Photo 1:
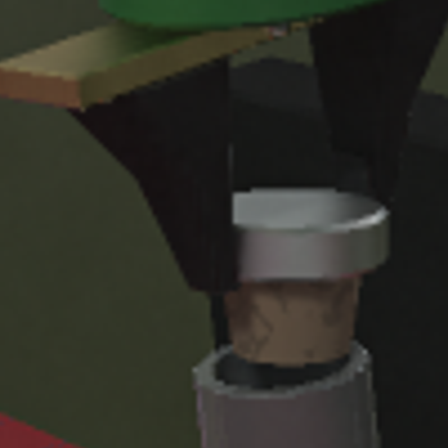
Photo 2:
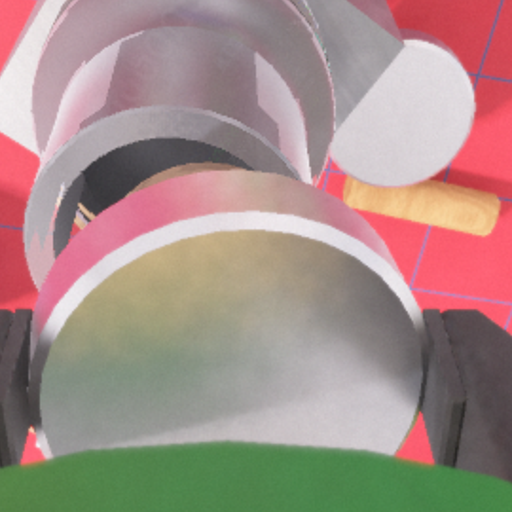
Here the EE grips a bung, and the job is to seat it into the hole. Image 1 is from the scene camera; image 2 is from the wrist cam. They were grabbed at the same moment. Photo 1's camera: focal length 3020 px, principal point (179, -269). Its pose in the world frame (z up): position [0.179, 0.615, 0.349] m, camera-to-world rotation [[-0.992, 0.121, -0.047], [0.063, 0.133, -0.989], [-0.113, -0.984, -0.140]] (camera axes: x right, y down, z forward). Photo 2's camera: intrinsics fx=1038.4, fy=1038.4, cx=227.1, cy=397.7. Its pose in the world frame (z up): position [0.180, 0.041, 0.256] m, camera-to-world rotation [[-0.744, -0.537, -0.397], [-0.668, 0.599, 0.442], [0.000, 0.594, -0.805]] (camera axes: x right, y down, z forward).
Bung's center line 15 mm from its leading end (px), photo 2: (219, 332)
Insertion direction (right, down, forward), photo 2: [0.00, -0.59, 0.80]
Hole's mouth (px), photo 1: (281, 362)
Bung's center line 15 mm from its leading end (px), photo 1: (290, 268)
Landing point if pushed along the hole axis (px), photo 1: (293, 357)
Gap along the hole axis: 2 mm
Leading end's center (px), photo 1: (292, 349)
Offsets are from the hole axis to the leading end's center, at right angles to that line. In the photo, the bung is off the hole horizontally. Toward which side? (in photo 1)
The right side
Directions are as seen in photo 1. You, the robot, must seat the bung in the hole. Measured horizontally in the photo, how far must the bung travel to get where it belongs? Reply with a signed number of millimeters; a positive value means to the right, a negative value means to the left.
-2 mm
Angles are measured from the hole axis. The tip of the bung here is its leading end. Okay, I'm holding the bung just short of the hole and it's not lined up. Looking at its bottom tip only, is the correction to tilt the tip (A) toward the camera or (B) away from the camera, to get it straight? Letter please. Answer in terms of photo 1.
B
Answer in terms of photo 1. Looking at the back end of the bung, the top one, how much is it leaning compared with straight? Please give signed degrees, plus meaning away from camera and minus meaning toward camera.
+5°
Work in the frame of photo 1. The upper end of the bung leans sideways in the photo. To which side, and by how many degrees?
Right, 5°
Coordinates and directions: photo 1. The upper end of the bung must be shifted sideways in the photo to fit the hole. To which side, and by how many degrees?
Left, 5°
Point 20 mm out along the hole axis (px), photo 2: (162, 353)
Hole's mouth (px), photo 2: (171, 250)
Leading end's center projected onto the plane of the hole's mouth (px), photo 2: (202, 250)
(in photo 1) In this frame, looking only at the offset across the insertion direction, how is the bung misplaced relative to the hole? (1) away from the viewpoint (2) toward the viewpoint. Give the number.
1
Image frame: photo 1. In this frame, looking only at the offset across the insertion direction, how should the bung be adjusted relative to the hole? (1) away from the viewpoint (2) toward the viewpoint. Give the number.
2
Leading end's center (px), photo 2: (201, 256)
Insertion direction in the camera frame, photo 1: [0.11, 0.98, 0.14]
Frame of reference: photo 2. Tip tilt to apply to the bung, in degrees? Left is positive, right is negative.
-7°
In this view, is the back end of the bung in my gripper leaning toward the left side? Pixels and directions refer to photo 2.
No
